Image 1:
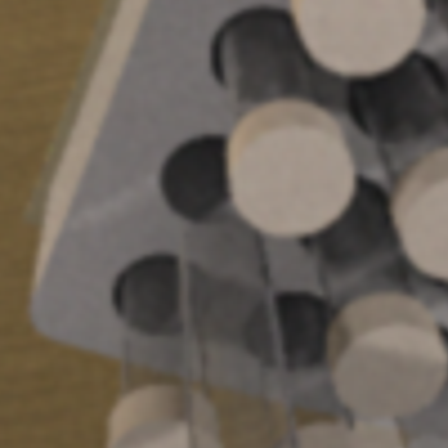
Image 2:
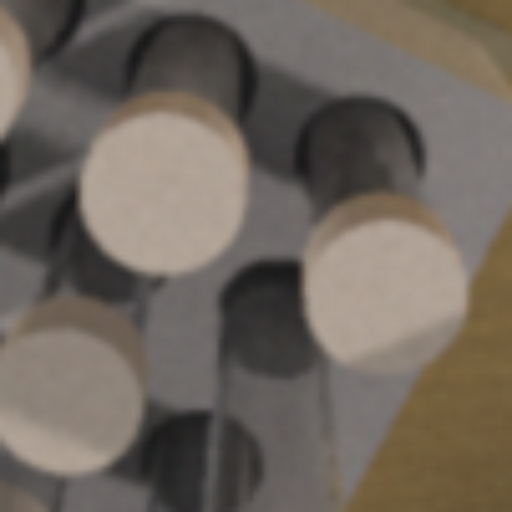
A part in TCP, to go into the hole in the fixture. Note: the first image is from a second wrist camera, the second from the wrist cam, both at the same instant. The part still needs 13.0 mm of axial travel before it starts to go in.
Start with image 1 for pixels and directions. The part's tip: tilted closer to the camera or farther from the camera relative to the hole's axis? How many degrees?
0°
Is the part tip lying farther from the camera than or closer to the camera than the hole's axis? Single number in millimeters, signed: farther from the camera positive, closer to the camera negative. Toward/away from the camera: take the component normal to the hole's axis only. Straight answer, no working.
4
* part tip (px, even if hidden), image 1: (221, 246)
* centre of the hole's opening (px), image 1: (211, 180)
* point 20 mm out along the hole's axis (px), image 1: (218, 248)
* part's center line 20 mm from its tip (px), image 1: (230, 326)
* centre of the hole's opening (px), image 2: (277, 319)
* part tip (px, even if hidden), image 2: (273, 333)
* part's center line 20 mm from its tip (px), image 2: (273, 421)
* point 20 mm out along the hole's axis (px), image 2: (278, 397)
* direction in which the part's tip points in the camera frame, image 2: [0.00, -0.27, 0.96]
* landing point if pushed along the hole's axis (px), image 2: (273, 287)
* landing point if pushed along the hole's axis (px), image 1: (216, 203)
